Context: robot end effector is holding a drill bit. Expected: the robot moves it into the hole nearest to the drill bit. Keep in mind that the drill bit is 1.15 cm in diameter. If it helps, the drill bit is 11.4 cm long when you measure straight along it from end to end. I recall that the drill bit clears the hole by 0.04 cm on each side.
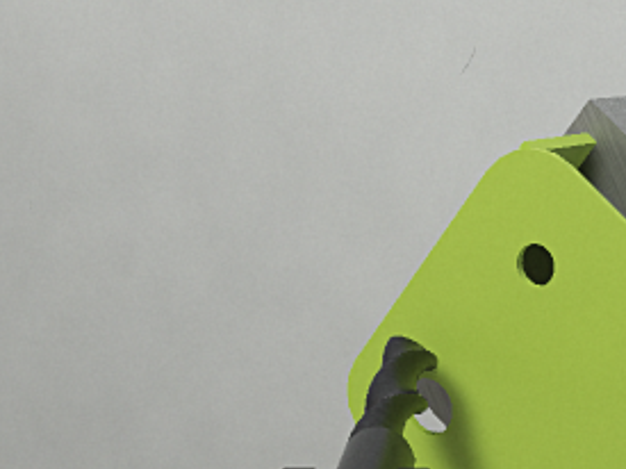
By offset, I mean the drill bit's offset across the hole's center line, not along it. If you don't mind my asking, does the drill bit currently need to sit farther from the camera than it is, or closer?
farther
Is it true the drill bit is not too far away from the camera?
Yes
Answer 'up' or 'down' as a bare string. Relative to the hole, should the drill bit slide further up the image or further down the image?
down
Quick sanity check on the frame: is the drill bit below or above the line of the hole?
Above
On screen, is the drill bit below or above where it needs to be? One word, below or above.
above
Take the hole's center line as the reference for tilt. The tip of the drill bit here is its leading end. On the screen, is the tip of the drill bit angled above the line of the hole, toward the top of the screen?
Yes
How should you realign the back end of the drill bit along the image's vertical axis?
Tilt it up
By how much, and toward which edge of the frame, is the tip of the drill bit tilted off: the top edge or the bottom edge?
14° toward the top edge
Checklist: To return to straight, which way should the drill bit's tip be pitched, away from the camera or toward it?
The tip should be pitched 28° toward the camera.
